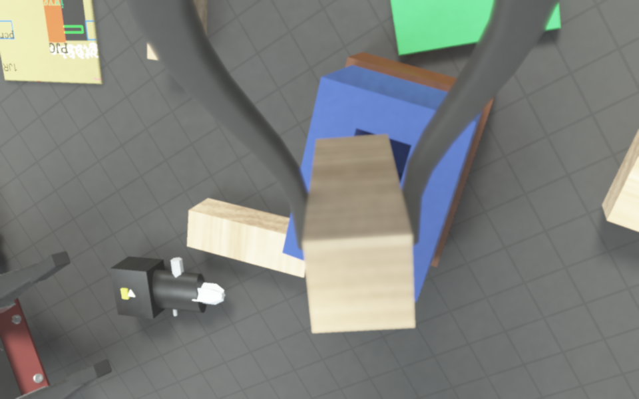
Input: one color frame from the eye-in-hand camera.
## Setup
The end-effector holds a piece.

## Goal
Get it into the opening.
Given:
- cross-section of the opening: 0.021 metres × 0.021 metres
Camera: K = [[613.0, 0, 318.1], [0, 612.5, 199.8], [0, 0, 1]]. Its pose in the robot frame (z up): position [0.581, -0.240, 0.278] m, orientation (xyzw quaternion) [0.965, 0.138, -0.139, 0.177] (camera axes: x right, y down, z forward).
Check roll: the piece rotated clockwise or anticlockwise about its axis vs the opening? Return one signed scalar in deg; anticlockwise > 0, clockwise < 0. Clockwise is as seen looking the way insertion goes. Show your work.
Across its tip, its midline runs from (318, 172) to (389, 167)
Matched to the opening, that would run from (319, 162) to (388, 177)
So it's rolled about 17° anticlockwise
So: 17

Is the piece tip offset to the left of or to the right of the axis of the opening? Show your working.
Tip at (353, 170), opening at (376, 163)
Gap along the axis ≈ 46.9 mm
Pushed straight in, it lands at (388, 136)
Its miss has a component of 11.7 px to the right
Scale that way ≈ 2.72 px/mm
Offset = 11.7 / 2.72 = 4.3 mm
So: right

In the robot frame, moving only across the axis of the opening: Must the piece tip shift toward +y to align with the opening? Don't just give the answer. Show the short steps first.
Move to the right ≈ -4.3 mm, along [0.97, 0.23, 0.00]
Move toward the bottom of the picture ≈ 10.5 mm, along [0.23, -0.97, 0.00]
y: -4.3 × 0.23 + 10.5 × -0.97 = -11.2 mm
So: no

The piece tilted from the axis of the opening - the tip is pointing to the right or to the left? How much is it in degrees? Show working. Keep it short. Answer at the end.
Tip at (353, 170)
50 mm back along its center line: (358, 249)
If it were straight, that would be at (292, 230)
The difference has a component of 63.4 px to the right
At about 4.47 px/mm, that's 63.4 / 4.47 = 14.2 mm
Its rear end leans asin(14.2 / 50) = 16° that way, so its tip points to the left
So: left, 16°

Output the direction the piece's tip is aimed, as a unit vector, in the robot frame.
[-0.29, 0.00, -0.96]

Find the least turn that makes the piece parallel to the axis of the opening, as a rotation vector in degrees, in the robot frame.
[0, -17, 0]

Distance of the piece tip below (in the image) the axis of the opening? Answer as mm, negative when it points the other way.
-10.5

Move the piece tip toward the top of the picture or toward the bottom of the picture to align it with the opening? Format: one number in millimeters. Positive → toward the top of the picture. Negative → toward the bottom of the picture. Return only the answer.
-10.5

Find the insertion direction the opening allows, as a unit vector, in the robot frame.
[0.00, 0.00, -1.00]

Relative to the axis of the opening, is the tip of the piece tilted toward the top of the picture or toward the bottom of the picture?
up

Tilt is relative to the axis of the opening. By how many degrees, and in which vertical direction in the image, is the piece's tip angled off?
4° up

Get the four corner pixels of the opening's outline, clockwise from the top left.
(356, 128), (411, 145), (395, 198), (342, 180)

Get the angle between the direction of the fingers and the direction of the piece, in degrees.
63°

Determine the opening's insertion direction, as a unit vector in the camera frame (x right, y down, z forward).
[0.32, -0.30, 0.90]

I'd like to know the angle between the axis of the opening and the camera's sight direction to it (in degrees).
20°

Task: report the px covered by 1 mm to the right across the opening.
2.7

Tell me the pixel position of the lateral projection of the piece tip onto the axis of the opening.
(339, 202)
